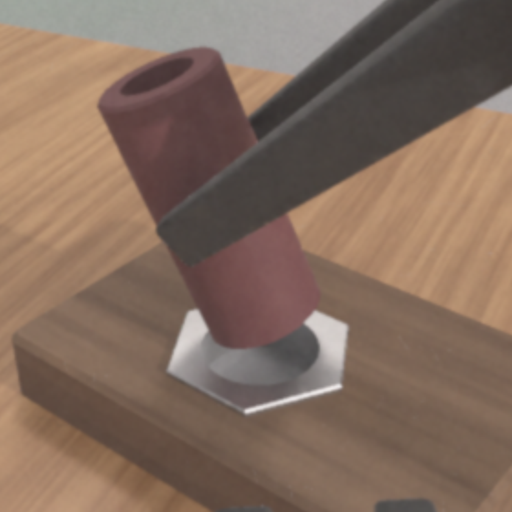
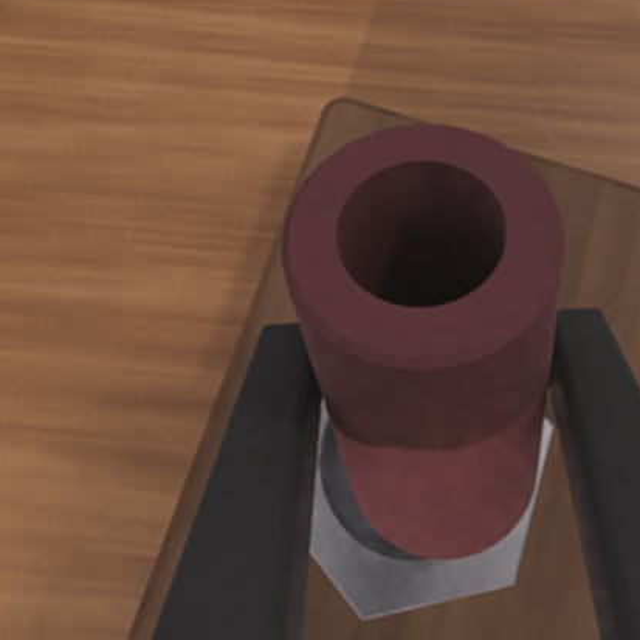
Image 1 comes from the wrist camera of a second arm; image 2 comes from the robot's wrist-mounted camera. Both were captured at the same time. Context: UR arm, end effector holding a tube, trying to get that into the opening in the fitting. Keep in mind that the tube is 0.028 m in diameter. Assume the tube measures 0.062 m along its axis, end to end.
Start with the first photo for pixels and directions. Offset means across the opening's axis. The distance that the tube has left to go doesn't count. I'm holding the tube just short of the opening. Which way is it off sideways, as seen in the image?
Right.

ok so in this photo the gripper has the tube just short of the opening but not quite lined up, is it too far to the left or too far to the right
too far to the right

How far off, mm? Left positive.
-1.1 mm

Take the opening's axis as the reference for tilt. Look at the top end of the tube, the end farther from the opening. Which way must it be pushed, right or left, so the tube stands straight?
Right

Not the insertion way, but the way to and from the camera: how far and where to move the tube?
4.5 mm closer to the camera

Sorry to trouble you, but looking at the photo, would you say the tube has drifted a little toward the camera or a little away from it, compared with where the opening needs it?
away

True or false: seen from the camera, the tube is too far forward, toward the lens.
False

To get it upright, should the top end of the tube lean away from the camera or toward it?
toward

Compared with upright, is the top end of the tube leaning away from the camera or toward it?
away
